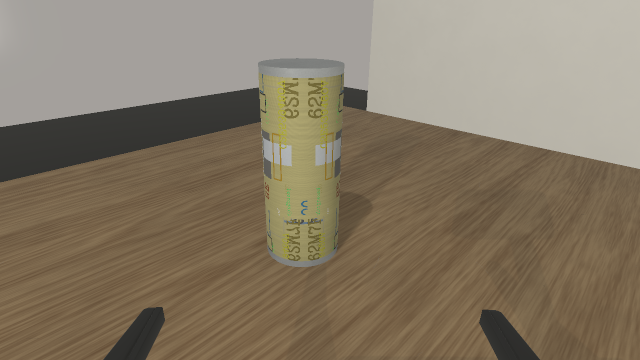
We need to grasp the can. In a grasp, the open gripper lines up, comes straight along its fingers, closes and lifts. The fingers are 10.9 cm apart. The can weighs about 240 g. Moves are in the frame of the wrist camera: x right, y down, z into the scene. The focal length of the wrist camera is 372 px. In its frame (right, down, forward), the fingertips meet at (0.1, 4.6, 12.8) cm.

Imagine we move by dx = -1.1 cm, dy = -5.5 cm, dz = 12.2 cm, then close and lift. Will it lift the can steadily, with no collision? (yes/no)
yes

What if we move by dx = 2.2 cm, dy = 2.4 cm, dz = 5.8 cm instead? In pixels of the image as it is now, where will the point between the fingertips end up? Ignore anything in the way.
(365, 321)

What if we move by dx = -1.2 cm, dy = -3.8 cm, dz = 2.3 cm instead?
(291, 201)

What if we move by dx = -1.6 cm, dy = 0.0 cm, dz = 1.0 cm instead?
(278, 303)
